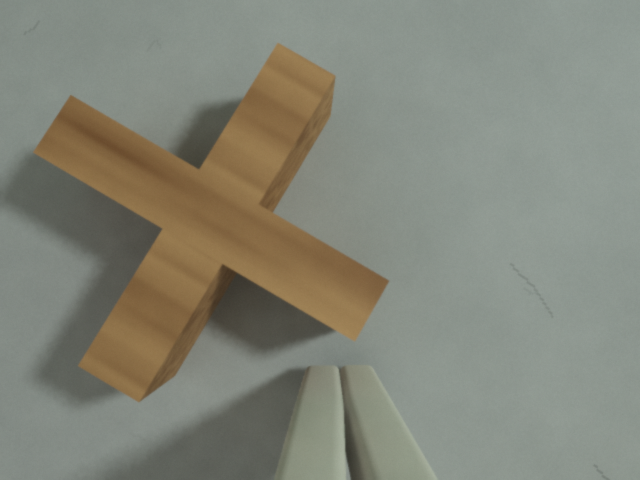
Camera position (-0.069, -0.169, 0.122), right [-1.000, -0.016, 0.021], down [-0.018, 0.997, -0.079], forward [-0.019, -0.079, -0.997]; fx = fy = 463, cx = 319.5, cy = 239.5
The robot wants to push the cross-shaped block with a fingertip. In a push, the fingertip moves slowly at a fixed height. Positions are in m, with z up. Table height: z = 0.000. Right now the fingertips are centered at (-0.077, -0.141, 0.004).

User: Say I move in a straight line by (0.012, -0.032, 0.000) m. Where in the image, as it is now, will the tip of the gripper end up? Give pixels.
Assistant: (292, 261)

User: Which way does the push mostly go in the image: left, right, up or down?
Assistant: up

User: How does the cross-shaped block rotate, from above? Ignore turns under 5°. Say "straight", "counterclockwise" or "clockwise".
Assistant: counterclockwise

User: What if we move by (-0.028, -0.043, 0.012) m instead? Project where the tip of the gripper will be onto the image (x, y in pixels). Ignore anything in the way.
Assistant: (467, 214)

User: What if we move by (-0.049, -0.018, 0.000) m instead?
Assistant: (531, 320)

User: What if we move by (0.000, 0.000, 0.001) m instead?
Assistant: (339, 393)
